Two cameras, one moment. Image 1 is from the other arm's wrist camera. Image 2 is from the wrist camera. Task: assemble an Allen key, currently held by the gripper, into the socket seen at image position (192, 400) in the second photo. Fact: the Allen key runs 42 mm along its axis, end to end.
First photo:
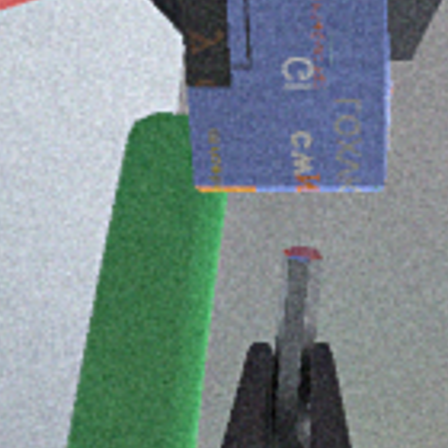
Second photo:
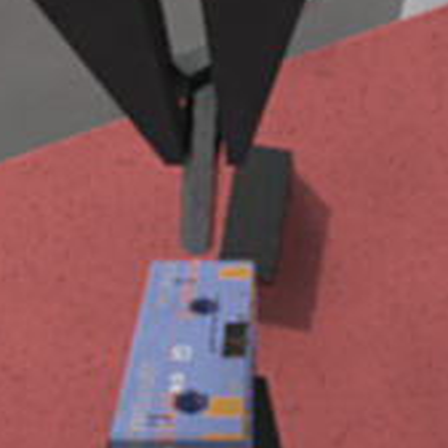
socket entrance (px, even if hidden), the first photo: (284, 173)
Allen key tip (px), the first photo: (303, 251)
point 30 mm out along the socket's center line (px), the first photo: (292, 357)
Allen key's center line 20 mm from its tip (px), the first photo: (294, 352)
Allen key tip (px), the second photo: (196, 248)
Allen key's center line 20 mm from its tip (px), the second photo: (201, 158)
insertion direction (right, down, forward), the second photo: [0.02, 0.78, 0.62]
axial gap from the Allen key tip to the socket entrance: 20.9 mm
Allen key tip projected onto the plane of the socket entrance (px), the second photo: (202, 330)
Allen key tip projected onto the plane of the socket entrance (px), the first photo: (299, 135)
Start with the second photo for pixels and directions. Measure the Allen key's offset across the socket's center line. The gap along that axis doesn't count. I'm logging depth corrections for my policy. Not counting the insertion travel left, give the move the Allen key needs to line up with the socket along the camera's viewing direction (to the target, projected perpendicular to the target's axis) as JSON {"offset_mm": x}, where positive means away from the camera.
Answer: {"offset_mm": -24.3}
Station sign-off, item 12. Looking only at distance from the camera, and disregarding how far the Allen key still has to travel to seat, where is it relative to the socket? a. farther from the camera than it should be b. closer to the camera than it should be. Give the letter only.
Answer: a
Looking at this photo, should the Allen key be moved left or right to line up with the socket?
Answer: It should be moved left.
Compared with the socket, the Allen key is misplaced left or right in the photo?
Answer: Right
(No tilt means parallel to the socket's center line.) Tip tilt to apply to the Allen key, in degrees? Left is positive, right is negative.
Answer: -7°
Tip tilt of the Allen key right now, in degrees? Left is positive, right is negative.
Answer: +7°
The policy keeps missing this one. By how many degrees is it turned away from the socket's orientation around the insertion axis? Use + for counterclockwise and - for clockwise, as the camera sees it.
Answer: -23°
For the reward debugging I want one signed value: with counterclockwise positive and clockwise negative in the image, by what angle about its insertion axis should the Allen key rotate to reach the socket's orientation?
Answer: 23°
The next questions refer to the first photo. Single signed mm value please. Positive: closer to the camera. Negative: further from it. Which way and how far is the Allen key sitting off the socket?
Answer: -24.4
